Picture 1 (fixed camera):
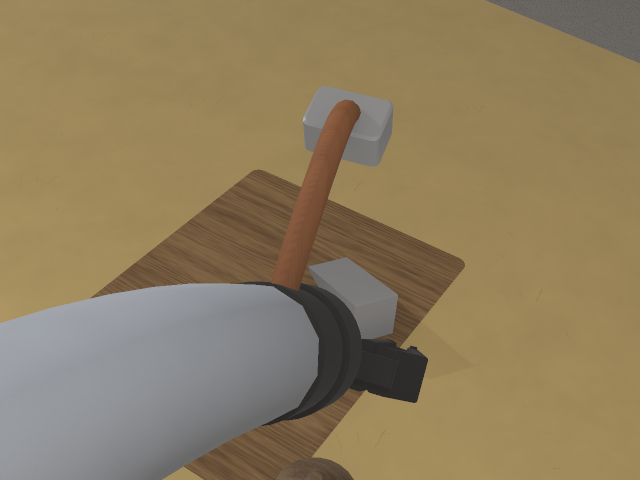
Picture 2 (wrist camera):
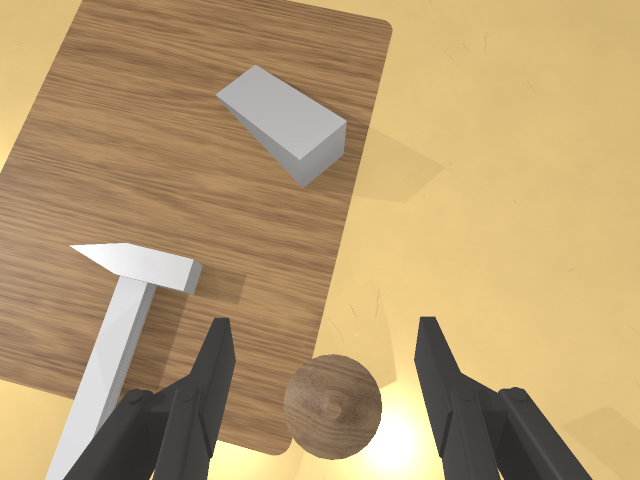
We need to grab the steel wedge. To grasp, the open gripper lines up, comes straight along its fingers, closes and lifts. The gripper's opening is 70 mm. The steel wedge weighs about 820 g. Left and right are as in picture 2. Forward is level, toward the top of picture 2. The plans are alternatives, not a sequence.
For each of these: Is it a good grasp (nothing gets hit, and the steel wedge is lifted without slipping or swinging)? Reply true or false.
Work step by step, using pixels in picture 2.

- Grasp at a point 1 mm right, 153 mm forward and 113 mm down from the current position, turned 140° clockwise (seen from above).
Open fingertips: (289, 156) and (361, 100)
Their height above the table: 11 mm
Way in: a finger hits the steel wedge at (259, 118).
Answer: false

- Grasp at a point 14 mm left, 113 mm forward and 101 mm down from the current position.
Open fingertips: (251, 172) and (354, 171)
Their height above the table: 22 mm
Way in: clear.
The fingers overlap it by 14 mm from their tips.
They meet a corner or a slope.
That's too steep for friction to hold.
Answer: false

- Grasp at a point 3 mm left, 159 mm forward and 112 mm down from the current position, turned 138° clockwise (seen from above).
Open fingertips: (283, 149) and (354, 92)
Their height above the table: 11 mm
Way in: a finger hits the steel wedge at (250, 120).
Answer: false

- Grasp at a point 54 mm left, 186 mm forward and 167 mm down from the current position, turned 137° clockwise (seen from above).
Open fingertips: (232, 151) and (292, 102)
Their height above the table: -44 mm
Way in: a finger hits the table at (167, 80).
Answer: false

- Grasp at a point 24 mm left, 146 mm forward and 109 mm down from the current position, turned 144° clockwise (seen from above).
Open fingertips: (250, 161) and (330, 109)
Their height above the table: 15 mm
Way in: clear.
The fingers overlap it by 24 mm from their tips.
Width at the pads: 42 mm
Once gripped, the pads press on it head-on.
Weight: about 820 g
Center of mass: (289, 127)
The pads can hold that.
Answer: true
